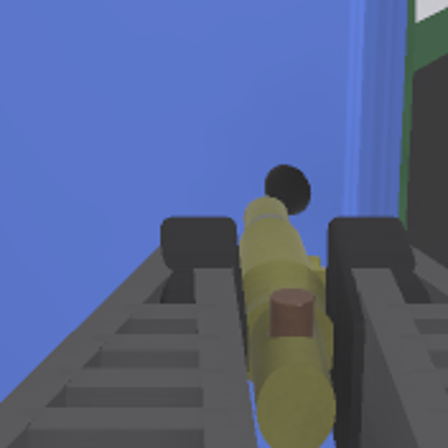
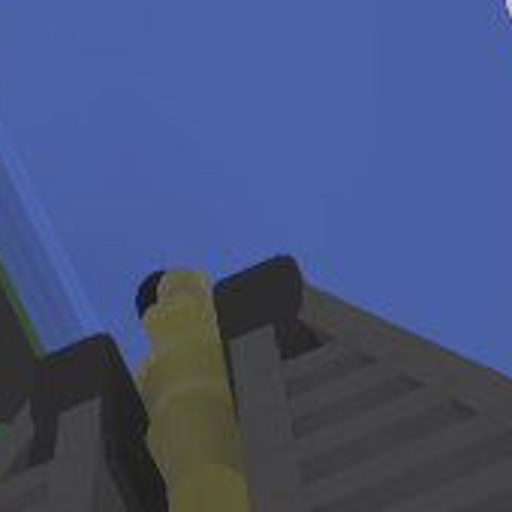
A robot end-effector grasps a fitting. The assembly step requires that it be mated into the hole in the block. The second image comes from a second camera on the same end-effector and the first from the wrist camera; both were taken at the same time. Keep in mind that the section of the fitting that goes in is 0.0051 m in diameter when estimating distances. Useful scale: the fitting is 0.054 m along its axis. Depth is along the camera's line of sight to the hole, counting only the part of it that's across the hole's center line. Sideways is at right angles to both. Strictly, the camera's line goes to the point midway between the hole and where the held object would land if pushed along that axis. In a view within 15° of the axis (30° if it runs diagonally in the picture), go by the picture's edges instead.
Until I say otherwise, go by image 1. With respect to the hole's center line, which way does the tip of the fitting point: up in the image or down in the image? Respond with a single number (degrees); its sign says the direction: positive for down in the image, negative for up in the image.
-17

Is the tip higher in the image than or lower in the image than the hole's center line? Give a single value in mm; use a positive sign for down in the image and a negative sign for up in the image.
1.3

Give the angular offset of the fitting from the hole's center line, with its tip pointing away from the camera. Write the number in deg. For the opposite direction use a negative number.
26
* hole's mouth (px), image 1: (287, 189)
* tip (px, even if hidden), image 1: (265, 216)
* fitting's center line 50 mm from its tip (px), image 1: (293, 394)
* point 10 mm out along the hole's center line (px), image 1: (245, 215)
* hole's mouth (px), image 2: (162, 301)
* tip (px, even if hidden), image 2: (183, 289)
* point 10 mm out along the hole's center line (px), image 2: (215, 307)
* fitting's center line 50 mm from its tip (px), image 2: (216, 499)
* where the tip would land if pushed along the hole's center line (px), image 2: (156, 286)
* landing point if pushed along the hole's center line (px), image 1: (286, 203)
